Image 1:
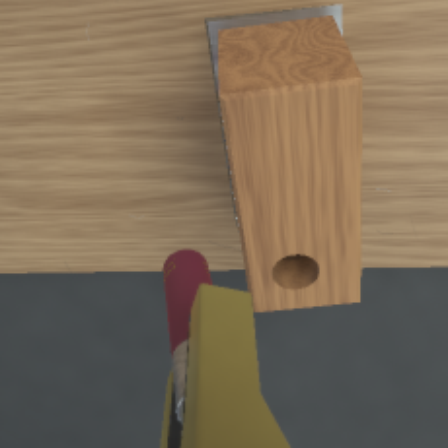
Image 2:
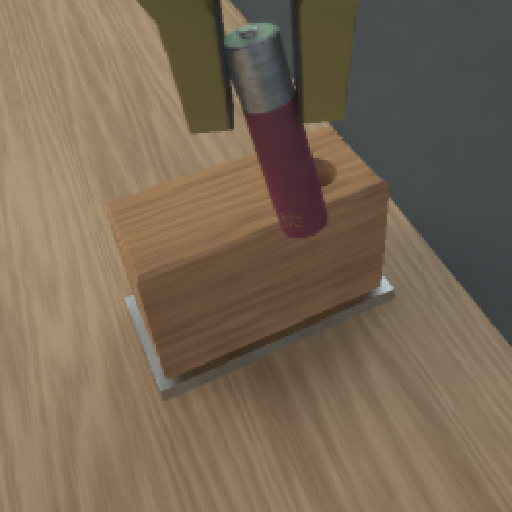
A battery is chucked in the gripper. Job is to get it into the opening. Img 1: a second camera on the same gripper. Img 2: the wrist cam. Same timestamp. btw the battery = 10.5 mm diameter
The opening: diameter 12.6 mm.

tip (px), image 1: (185, 267)
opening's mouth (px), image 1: (295, 272)
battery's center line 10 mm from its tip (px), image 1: (189, 292)
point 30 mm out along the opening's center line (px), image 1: (310, 364)
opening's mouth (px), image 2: (313, 172)
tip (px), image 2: (304, 222)
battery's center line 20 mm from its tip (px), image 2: (282, 146)
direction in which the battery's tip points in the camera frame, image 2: [0.26, 0.79, 0.56]
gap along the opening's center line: 11.7 mm
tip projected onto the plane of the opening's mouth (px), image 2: (306, 259)
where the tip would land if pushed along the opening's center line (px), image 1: (187, 235)
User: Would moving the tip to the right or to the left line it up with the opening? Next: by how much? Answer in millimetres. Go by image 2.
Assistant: 2.5 mm right
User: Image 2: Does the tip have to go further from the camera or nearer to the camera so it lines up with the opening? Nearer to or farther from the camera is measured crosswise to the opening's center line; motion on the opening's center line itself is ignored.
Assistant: further
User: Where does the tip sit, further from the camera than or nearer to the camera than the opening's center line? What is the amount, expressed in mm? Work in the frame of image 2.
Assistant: 30.6 mm nearer
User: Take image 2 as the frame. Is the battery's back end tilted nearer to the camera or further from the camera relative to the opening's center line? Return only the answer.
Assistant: further
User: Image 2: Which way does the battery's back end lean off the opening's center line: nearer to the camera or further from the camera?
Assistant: further
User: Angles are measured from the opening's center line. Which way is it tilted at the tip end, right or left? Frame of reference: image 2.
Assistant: right
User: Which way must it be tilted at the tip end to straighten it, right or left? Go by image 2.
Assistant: left
